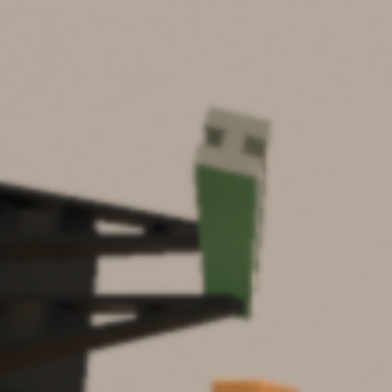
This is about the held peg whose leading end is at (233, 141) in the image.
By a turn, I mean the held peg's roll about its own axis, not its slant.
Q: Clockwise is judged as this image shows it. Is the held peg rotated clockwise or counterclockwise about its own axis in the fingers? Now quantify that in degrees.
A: 8.8° clockwise
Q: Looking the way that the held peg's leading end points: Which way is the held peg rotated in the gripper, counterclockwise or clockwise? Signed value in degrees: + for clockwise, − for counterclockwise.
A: -8.8
